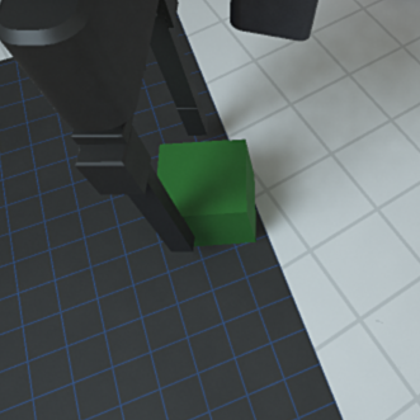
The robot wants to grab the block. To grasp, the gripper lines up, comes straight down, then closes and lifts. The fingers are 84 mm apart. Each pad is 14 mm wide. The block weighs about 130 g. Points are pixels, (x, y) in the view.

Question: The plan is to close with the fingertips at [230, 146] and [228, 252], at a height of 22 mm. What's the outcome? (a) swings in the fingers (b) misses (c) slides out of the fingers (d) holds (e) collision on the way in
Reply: d
